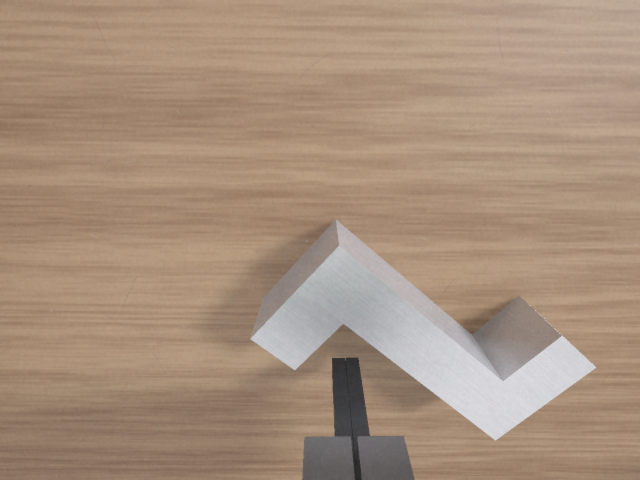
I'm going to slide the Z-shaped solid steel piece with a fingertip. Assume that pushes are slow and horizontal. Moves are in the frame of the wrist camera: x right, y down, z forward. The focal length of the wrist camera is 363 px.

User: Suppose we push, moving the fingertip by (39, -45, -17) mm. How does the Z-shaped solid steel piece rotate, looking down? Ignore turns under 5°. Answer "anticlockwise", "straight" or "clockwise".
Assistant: clockwise
